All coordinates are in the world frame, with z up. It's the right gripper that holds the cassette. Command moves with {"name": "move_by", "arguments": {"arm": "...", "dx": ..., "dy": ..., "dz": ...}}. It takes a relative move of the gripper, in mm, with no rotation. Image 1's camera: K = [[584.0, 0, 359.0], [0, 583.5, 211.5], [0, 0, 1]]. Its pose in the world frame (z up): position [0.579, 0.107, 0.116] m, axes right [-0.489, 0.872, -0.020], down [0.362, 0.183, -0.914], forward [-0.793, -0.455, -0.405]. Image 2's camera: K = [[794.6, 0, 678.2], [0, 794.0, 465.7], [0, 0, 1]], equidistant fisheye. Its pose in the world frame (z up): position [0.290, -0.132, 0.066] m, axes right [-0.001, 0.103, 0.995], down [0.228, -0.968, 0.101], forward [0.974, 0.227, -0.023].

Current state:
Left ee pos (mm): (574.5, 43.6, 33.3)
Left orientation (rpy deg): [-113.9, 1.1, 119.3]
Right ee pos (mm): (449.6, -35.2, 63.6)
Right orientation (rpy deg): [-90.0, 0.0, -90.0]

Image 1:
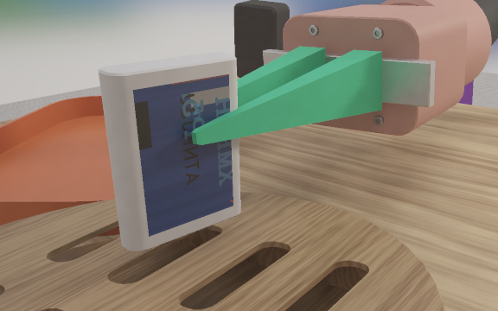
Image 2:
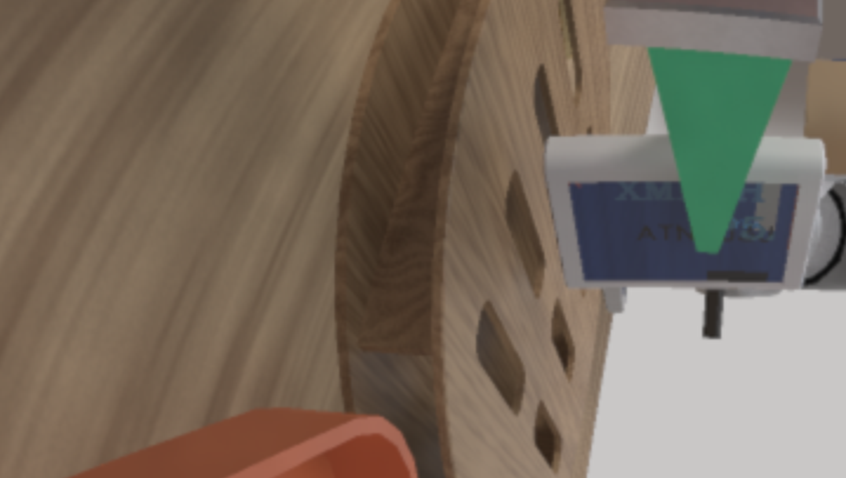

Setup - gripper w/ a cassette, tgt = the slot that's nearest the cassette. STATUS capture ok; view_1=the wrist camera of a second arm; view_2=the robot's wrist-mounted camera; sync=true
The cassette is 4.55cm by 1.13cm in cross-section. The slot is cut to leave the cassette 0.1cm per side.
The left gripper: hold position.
{"name": "move_by", "arguments": {"arm": "left", "dx": 0.0, "dy": 0.0, "dz": 0.0}}
